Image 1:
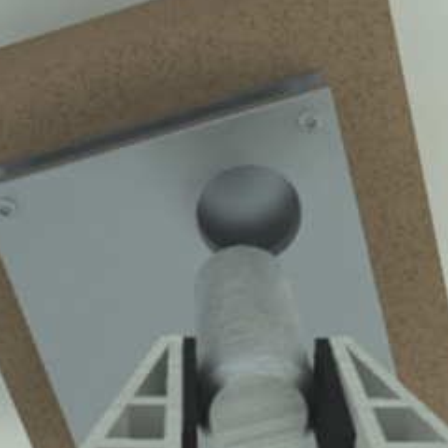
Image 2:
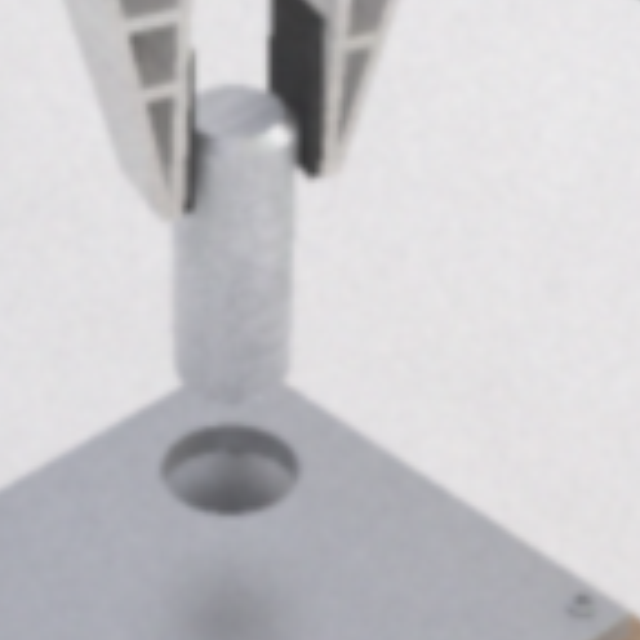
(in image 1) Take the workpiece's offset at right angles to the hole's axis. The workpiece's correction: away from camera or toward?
Toward the camera.
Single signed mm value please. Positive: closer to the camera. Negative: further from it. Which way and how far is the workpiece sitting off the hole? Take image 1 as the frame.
-5.1
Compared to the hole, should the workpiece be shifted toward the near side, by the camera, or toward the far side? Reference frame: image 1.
Toward the near side, 5.1 mm.
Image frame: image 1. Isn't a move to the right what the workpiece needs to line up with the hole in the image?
Yes
